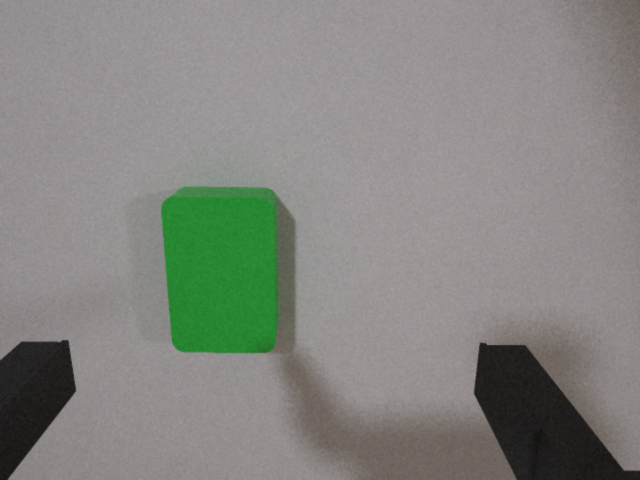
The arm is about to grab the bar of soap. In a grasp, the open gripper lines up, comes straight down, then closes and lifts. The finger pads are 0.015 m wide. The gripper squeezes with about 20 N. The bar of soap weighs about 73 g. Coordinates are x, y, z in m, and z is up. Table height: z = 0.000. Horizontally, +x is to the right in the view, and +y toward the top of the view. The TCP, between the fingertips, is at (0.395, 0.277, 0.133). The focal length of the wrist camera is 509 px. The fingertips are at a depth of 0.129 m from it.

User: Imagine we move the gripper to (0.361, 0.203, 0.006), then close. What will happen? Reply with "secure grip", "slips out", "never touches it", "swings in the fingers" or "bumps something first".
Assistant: never touches it
